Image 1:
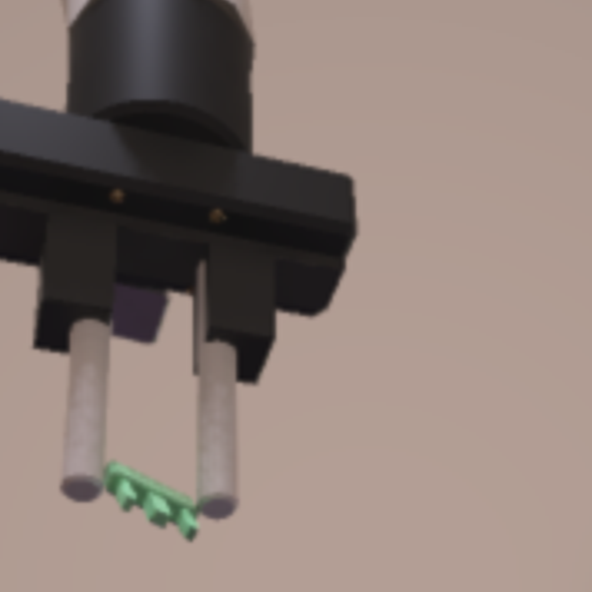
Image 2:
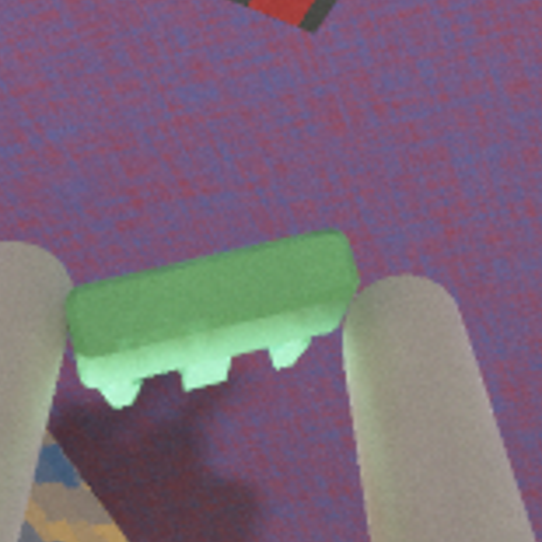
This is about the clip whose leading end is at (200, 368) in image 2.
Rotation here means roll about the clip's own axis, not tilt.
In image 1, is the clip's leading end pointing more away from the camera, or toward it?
Toward
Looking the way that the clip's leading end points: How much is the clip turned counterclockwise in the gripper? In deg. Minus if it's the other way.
+18
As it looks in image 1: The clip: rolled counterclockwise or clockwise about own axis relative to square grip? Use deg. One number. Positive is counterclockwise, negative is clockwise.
-18
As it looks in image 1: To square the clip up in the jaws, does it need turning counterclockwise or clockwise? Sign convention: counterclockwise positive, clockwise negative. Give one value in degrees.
+18
